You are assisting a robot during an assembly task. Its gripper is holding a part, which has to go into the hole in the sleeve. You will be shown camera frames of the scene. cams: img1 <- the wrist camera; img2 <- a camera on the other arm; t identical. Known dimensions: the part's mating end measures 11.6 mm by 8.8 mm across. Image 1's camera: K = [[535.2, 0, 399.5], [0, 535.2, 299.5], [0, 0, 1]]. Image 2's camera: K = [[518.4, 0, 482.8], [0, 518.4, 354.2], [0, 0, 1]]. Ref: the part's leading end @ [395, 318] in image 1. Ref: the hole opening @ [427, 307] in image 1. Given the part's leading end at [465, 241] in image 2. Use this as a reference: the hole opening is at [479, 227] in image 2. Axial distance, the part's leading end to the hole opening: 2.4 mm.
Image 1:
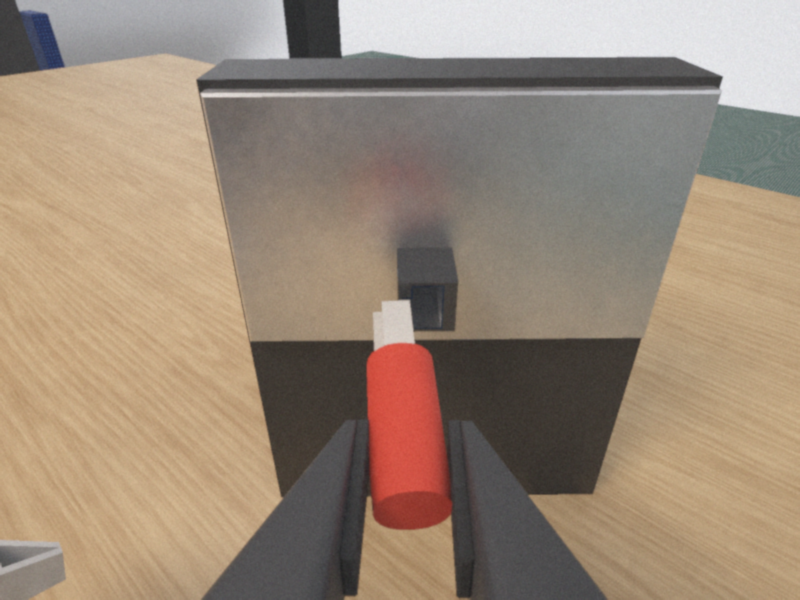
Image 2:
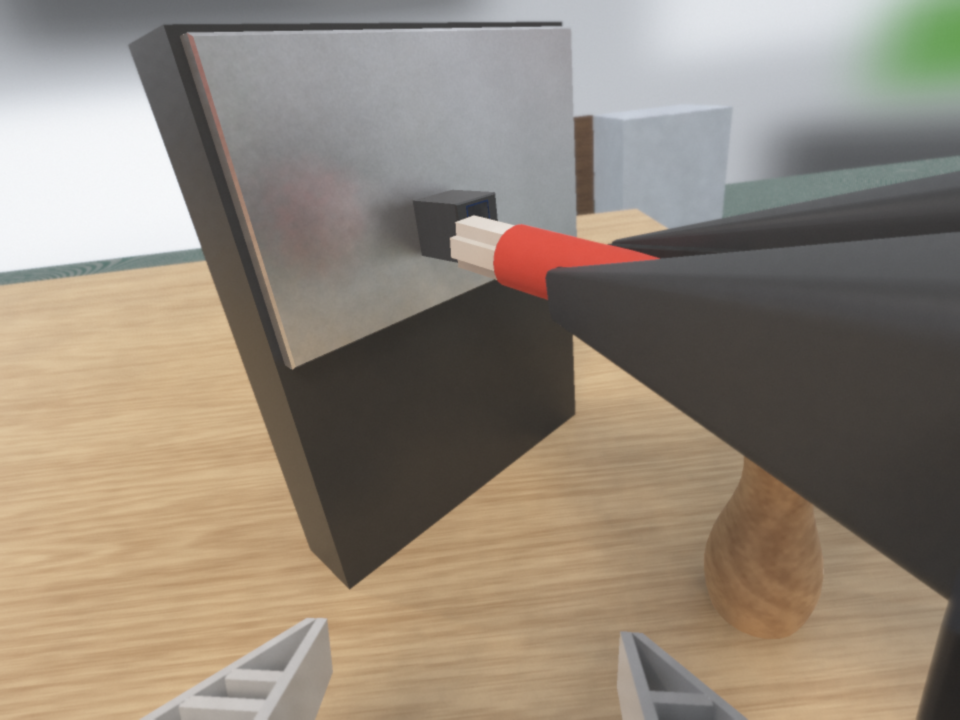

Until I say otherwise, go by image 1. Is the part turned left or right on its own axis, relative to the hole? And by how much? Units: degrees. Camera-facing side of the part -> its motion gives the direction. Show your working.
Across its tip, its midline runs from [377, 318] to [413, 317]
Matched to the hole, that would run from [377, 318] to [413, 317]
So it's rolled about 0°
Final answer: 0 degrees
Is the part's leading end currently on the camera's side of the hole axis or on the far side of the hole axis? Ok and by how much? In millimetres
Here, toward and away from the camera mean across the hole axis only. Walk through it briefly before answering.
Image 1: tip at [395, 318], hole at [427, 307]
Image 2: tip at [465, 241], hole at [479, 227]
Let g be the gap along the axis, d the offset away from image 1's camera, and s the offset to the right in image 1
s ≈ -7.9 mm
In image 1 it looks 1.8 mm out along the axis: 0.57 g + 0.82 d + 0.04 s = 1.8
In image 2 it looks 3.7 mm across the axis (down is positive): 0.93 d - 0.36 s = 3.7
Solving: g = 2.4 mm, d = 0.9 mm
Final answer: Far side, 0.9 mm
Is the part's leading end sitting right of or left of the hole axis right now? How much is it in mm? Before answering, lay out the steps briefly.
Tip at [395, 318], hole at [427, 307]
Gap along the axis ≈ 2.4 mm
Pushed straight in, it lands at [395, 312]
Its miss has a component of 31.7 px left
Scale that way ≈ 4.02 px/mm
Offset = 31.7 / 4.02 = 7.9 mm
Final answer: Left, 7.9 mm
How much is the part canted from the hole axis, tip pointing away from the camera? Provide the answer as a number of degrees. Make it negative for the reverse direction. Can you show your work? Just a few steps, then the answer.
If it were straight, the part would be seen about 36° from end-on
It's seen about 43° from end-on
Its back end leans 43 - 36 = 7° away from the camera, so its tip points towards the camera
Final answer: -7
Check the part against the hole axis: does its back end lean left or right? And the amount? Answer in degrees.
Right, 3 degrees
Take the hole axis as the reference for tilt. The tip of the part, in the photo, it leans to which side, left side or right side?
left
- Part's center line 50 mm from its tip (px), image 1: [412, 511]
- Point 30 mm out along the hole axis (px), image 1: [434, 392]
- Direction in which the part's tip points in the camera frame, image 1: [-0.07, -0.65, 0.76]
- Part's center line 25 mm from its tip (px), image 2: [546, 264]
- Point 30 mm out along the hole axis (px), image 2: [573, 239]
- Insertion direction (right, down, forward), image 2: [-0.71, -0.25, 0.66]
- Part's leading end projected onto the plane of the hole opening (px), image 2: [458, 240]
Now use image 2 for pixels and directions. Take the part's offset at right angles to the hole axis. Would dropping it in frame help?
No
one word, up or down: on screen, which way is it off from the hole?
down
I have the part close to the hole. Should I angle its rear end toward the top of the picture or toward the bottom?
Top
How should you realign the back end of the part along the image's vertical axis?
Tilt it up
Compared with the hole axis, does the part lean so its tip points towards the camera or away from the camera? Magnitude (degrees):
Towards, 5 degrees
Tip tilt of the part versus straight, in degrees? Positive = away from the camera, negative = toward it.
-5°
